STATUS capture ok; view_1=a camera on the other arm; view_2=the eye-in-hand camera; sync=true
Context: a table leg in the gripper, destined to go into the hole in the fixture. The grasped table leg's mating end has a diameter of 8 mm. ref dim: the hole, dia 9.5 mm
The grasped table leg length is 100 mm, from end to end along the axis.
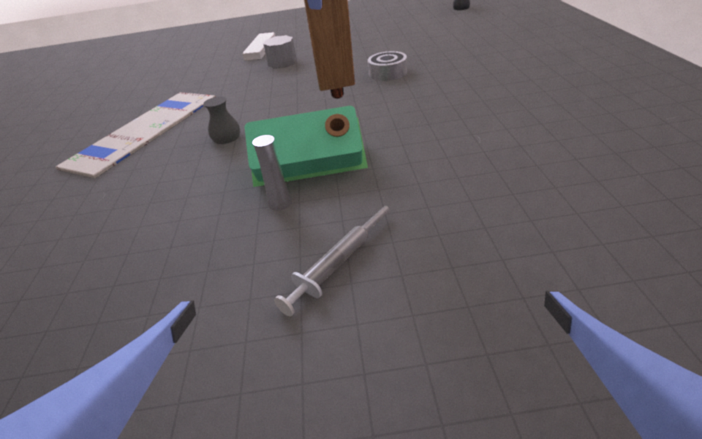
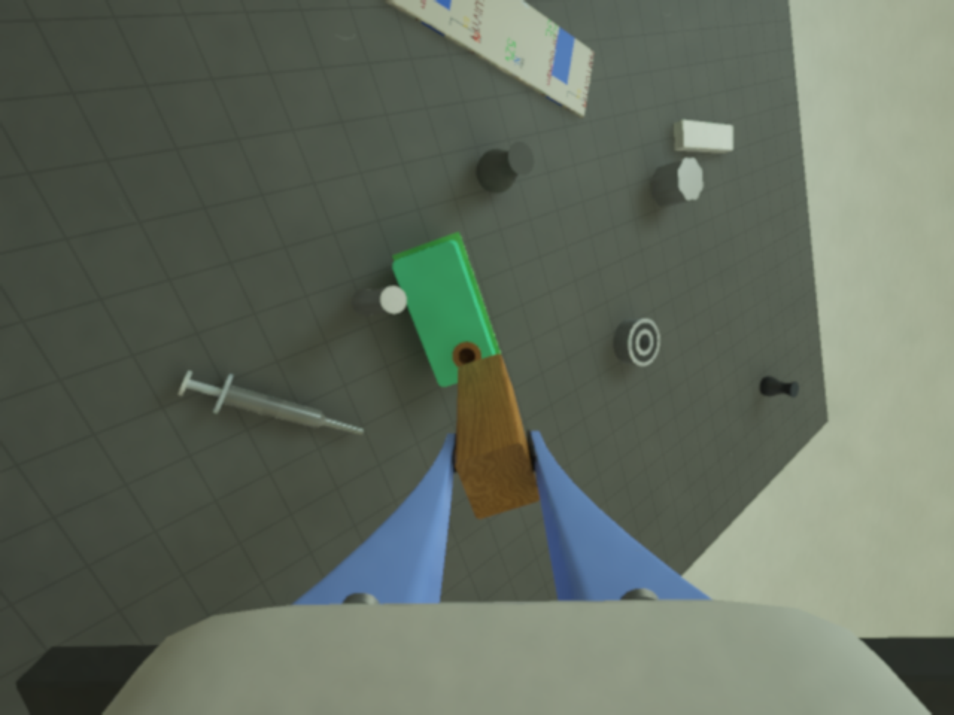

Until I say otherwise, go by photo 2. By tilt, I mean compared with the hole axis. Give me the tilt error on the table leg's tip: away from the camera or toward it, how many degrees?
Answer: Away from the camera, 2°
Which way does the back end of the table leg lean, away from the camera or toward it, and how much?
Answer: Toward the camera, 2 degrees.
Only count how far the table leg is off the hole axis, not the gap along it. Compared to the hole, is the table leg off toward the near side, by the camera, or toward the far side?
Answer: Toward the near side, 1.1 mm.
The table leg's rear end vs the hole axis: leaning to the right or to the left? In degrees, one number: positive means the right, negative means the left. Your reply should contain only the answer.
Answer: 2
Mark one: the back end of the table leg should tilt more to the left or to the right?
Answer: left
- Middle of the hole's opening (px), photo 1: [337, 124]
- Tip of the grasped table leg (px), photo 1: [337, 93]
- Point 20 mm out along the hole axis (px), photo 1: [335, 107]
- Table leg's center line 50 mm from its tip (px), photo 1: [329, 31]
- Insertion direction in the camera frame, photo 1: [0.02, 0.30, 0.95]
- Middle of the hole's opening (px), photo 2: [466, 356]
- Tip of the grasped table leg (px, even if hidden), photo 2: [484, 368]
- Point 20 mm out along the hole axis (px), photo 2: [464, 368]
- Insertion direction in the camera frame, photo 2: [0.02, -0.30, 0.95]
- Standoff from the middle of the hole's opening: 19.8 mm
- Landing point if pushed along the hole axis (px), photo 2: [484, 355]
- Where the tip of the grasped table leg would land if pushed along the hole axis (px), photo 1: [339, 111]
